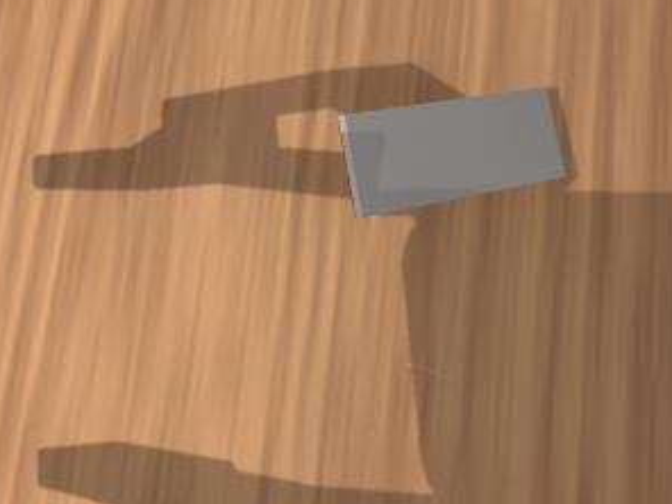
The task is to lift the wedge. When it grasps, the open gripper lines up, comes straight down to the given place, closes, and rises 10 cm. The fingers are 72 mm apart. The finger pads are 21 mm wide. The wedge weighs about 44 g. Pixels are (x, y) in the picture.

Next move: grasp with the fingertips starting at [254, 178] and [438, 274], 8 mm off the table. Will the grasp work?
No
